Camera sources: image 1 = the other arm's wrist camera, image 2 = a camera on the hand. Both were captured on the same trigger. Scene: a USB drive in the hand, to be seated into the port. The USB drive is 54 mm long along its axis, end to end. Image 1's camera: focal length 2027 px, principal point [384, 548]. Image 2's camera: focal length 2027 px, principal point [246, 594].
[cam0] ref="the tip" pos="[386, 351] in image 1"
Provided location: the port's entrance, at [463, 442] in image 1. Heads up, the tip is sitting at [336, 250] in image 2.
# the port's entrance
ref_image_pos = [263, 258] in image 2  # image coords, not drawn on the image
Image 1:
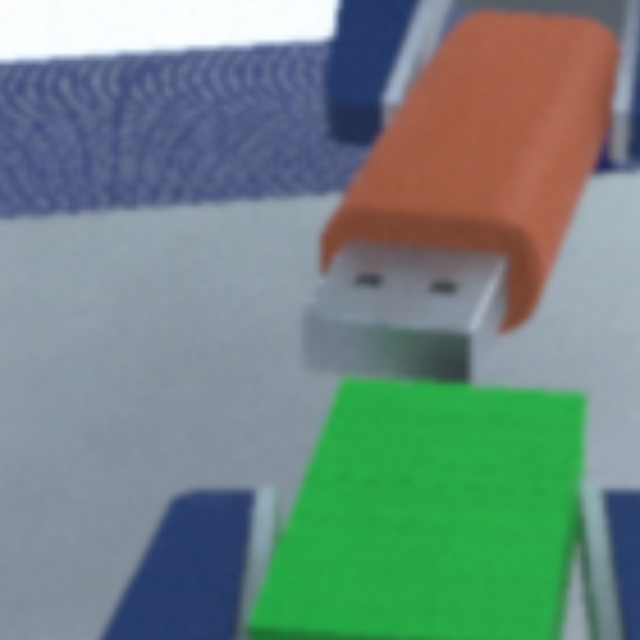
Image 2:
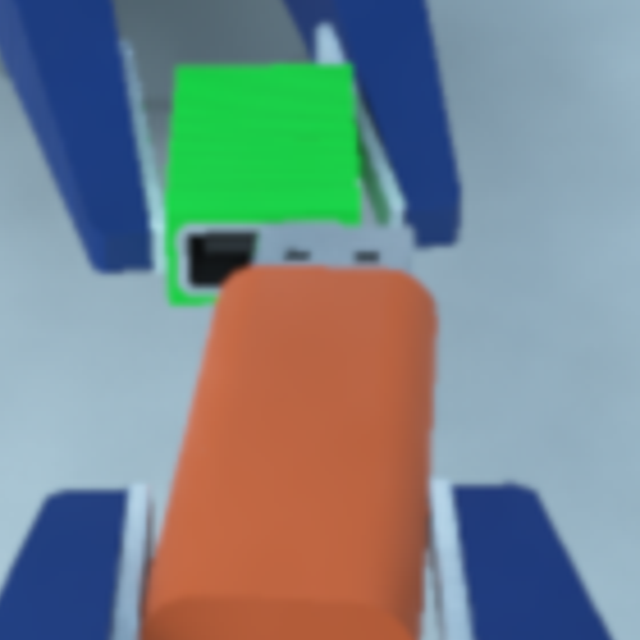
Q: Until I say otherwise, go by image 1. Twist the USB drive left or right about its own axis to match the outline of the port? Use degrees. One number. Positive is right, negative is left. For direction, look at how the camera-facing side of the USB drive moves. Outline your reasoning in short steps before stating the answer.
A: Across its tip, its midline runs from [301, 343] to [474, 360]
Matched to the port, that would run from [301, 343] to [474, 360]
So it's rolled about 0°
Answer: 0
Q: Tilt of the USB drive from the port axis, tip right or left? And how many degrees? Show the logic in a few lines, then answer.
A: Tip at [386, 351]
50 mm back along its center line: [525, 81]
If it were straight, that would be at [474, 100]
The difference has a component of 43.3 px right
At about 11.43 px/mm, that's 43.3 / 11.43 = 3.8 mm
Its tail end leans asin(3.8 / 50) = 4° that way, so its tip points left
Answer: 4° left
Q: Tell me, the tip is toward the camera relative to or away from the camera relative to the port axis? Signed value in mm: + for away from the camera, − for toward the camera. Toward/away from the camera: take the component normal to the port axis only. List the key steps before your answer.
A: Image 1: tip at [386, 351], port at [463, 442]
Image 2: tip at [336, 250], port at [263, 258]
Let g be the gap along the axis, d the offset away from image 1's camera, and s the offset to the right in image 1
s ≈ -6.6 mm
In image 1 it looks 4.6 mm out along the axis: 0.49 g - 0.87 d - 0.04 s = 4.6
In image 2 it looks -0.7 mm out along the axis: 0.48 g + 0.84 d + 0.25 s = -0.7
Solving: g = 5.4 mm, d = -1.9 mm
Answer: -1.9
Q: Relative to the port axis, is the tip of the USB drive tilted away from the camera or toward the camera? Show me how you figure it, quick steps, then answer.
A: Tip at [386, 351]
50 mm back along its center line: [525, 81]
If it were straight, that would be at [474, 100]
The difference has a component of 33.0 px toward the camera
At about 11.02 px/mm, that's 33.0 / 11.02 = 3.0 mm
Its tail end leans asin(3.0 / 50) = 3° that way, so its tip points away from the camera
Answer: Away
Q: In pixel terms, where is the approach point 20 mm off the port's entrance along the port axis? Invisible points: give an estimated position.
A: [496, 312]
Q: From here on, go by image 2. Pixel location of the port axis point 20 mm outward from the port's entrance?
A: [262, 389]
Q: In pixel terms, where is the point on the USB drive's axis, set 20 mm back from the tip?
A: [318, 376]
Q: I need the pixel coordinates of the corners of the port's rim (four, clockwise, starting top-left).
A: [185, 232], [340, 229], [340, 285], [187, 287]
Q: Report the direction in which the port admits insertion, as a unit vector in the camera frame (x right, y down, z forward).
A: [0.01, -0.61, 0.79]
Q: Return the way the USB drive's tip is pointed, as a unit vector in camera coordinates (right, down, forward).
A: [0.10, -0.58, 0.81]
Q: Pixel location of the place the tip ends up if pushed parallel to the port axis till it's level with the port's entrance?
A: [335, 218]
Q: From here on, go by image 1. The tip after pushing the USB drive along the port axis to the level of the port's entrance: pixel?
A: [374, 388]
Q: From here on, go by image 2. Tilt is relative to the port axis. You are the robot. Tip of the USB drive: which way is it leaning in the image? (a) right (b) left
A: a
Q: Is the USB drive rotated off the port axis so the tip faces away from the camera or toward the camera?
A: Away
